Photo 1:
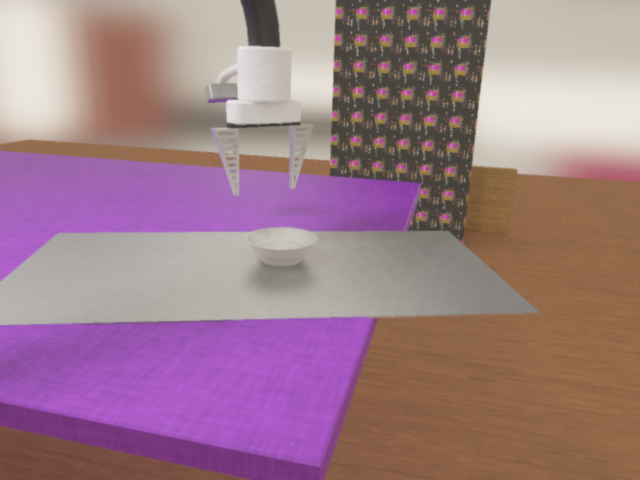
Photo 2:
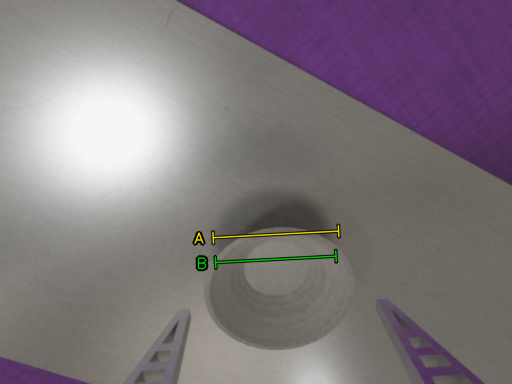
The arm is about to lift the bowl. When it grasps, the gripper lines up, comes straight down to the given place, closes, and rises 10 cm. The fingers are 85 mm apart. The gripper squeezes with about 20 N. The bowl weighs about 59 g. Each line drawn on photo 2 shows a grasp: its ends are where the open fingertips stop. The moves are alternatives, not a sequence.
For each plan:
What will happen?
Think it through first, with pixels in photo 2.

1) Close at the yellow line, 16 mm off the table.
Open fingertips: (213, 237) and (338, 231)
Way in: clear.
The fingers overlap it by 16 mm from their tips.
They meet a corner or a slope.
That's too steep for friction to hold.
Answer: It slips out as the fingers close.

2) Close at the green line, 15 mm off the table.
Open fingertips: (215, 262) and (336, 256)
Way in: a finger hits the bowl at (347, 273).
Answer: A finger hits the bowl on the way in.
